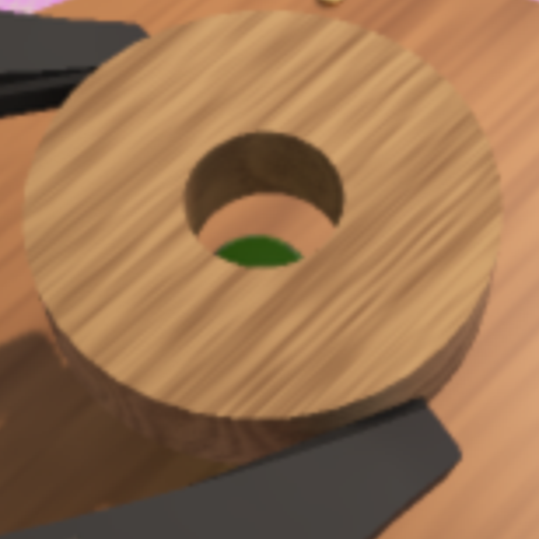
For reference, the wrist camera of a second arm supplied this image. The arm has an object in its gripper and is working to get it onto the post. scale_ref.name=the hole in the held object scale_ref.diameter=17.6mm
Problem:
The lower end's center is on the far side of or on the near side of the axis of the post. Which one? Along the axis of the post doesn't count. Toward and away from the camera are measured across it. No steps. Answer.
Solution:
Far side
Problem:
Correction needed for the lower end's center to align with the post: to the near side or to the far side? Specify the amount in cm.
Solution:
0.1 cm to the near side
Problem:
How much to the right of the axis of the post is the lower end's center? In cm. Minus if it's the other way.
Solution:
0.2
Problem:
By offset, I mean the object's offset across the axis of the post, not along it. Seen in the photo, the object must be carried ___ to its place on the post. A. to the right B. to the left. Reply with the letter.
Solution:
B
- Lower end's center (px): (268, 257)
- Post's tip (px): (255, 277)
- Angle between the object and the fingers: 64°
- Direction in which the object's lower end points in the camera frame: [-0.02, 0.49, 0.87]
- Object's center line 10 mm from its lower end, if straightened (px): (264, 212)
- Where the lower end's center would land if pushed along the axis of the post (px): (268, 269)
